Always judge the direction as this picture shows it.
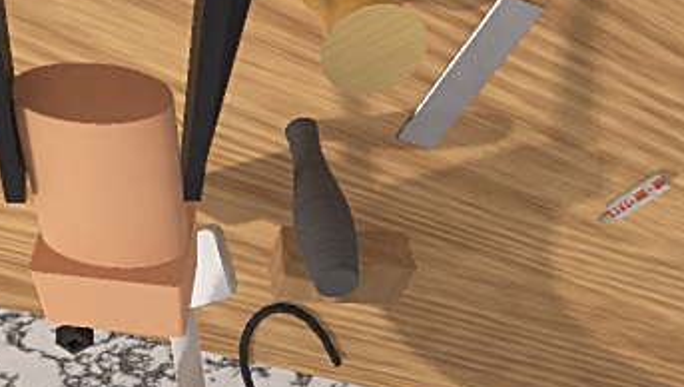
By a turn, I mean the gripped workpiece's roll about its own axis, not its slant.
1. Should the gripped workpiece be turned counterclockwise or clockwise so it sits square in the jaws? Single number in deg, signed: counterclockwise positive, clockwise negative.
13
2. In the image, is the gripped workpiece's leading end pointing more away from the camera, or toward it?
Away
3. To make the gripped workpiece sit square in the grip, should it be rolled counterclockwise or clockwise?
Counterclockwise
